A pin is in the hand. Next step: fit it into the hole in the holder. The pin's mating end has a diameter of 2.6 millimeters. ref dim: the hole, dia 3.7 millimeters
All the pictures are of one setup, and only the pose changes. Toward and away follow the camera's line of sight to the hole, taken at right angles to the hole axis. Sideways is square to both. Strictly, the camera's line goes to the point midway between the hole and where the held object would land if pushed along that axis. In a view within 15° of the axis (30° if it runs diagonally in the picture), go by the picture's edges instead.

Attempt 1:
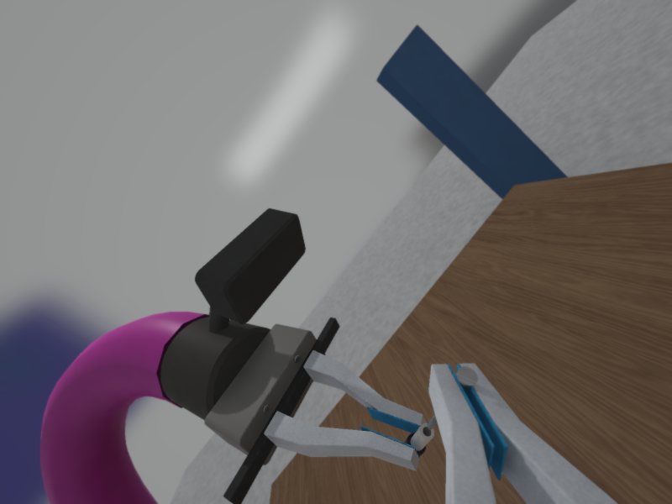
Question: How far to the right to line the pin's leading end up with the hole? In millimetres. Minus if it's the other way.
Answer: -0.6
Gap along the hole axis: 0.5 mm

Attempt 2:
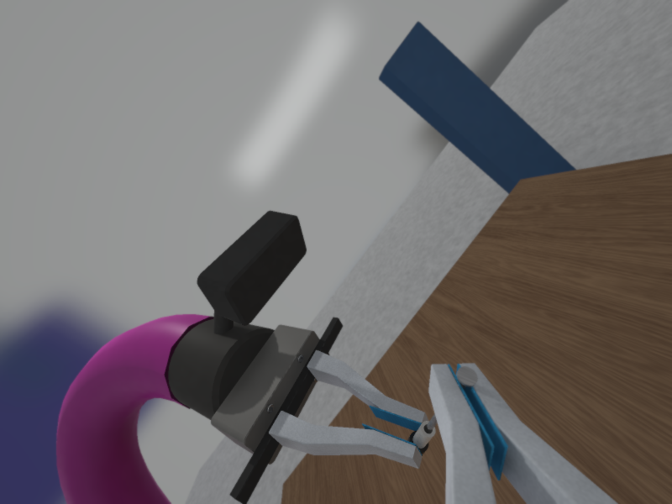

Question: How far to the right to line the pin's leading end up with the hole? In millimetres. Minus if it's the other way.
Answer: 0.0
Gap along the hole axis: 0.1 mm

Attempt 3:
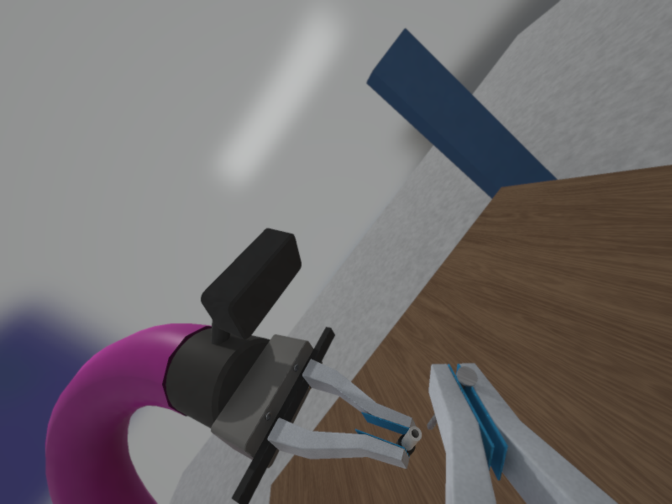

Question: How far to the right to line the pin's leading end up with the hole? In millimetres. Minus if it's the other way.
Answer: -1.3
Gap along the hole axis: 18.6 mm

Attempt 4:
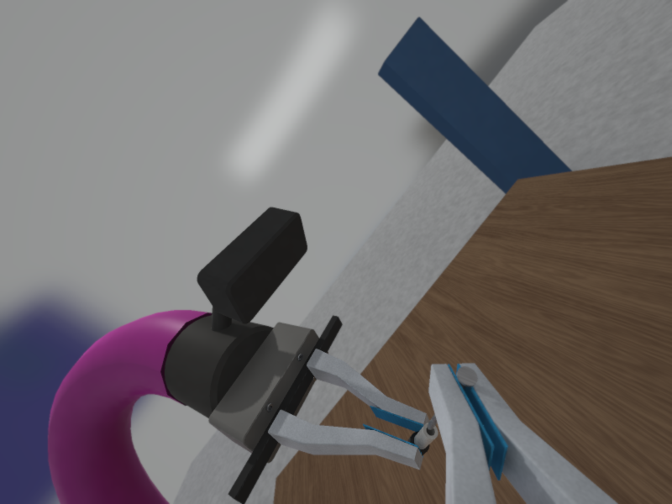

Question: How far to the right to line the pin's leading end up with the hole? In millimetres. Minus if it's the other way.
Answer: 0.9
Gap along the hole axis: 0.2 mm

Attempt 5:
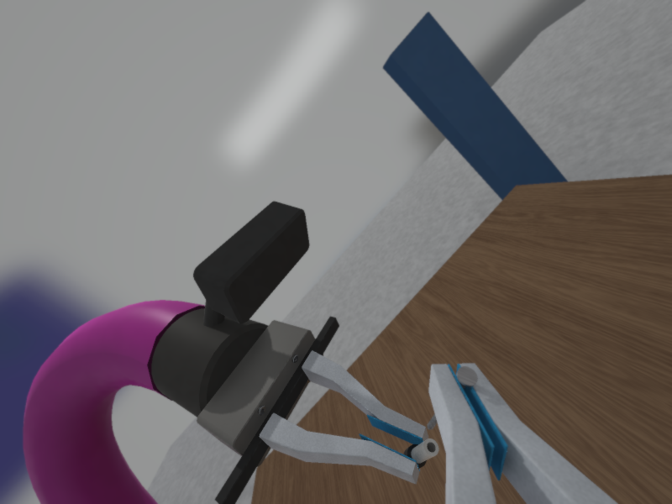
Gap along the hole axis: 0.2 mm

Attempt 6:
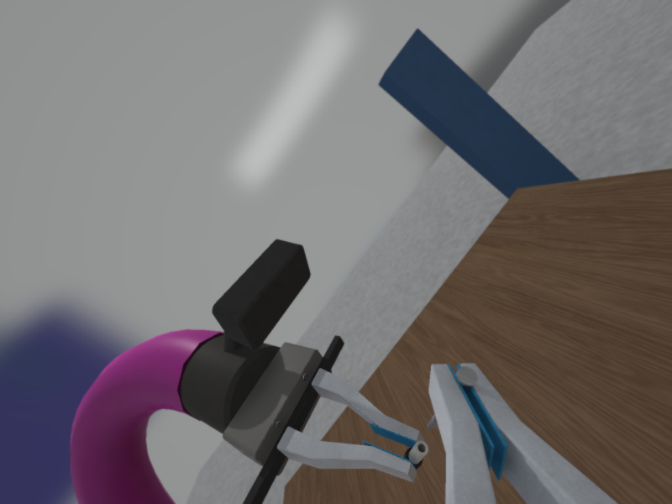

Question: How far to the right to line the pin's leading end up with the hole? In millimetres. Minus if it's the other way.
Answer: 1.1
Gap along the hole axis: 23.6 mm

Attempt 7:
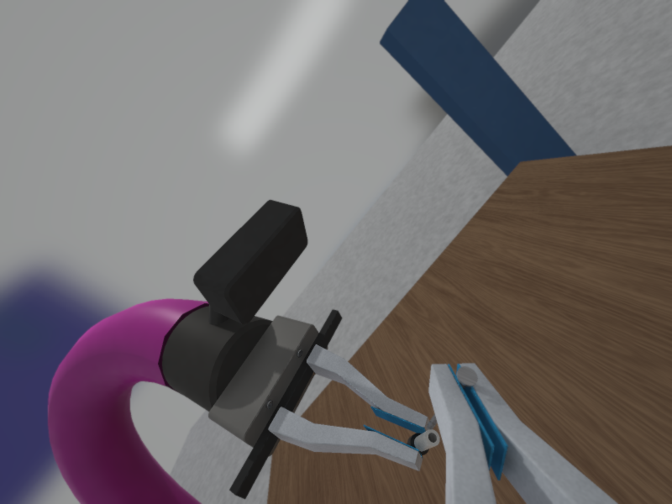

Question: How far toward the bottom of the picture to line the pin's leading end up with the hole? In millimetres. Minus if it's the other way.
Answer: 3.4
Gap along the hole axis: 2.1 mm

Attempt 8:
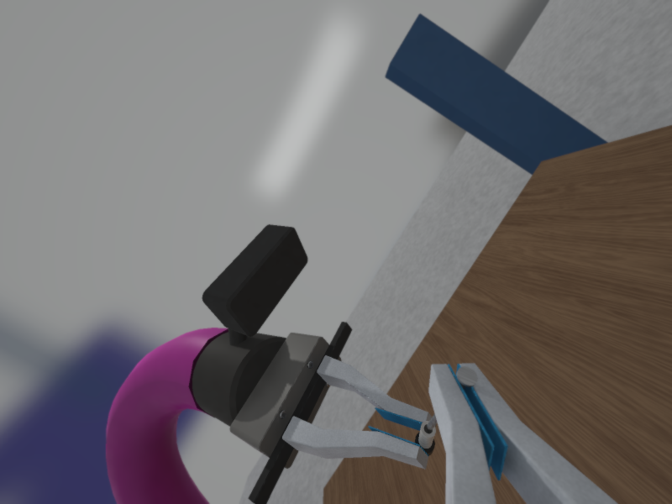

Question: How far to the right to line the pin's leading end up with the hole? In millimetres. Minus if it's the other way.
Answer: 0.0
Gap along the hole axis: 0.2 mm
